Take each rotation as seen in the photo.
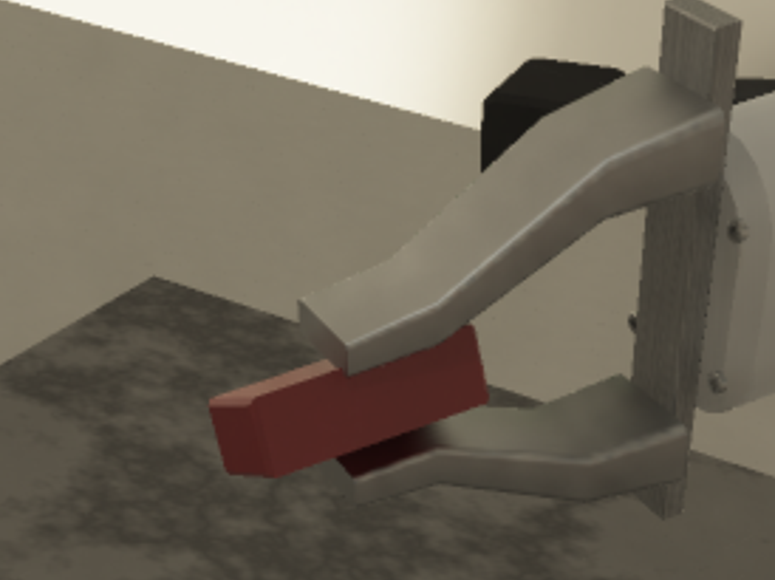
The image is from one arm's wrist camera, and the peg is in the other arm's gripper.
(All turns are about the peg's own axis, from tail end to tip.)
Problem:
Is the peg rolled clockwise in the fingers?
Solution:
No

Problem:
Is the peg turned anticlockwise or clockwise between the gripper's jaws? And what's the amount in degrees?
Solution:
Anticlockwise, 27 degrees
